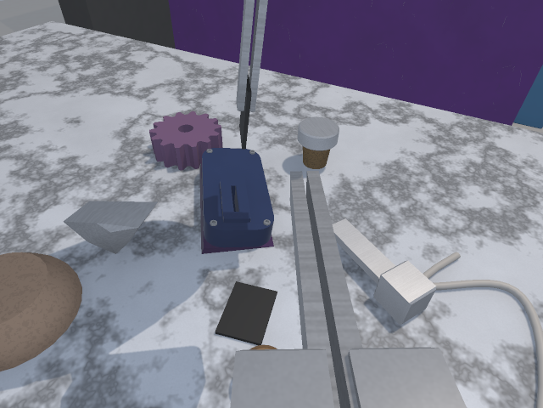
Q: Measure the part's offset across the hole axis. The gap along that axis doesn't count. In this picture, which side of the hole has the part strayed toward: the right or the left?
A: It has strayed toward the right.
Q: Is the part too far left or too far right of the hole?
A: right
